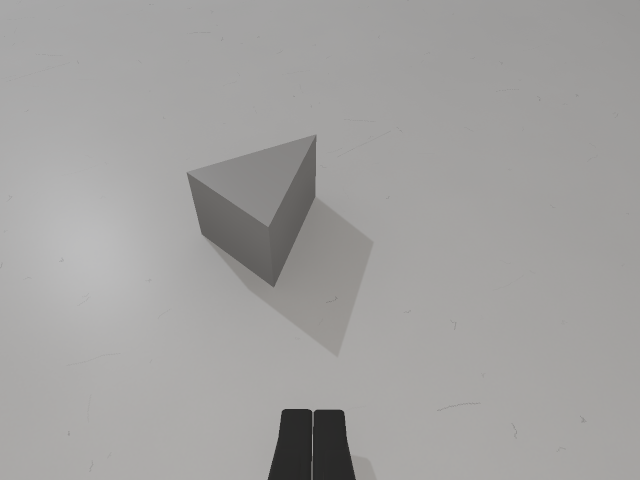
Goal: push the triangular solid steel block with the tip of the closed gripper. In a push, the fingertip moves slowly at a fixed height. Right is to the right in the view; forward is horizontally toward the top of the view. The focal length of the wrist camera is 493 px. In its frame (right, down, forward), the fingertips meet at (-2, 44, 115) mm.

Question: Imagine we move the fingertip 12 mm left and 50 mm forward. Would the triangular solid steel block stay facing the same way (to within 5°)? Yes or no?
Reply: Yes

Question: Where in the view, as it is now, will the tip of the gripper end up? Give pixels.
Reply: (276, 259)
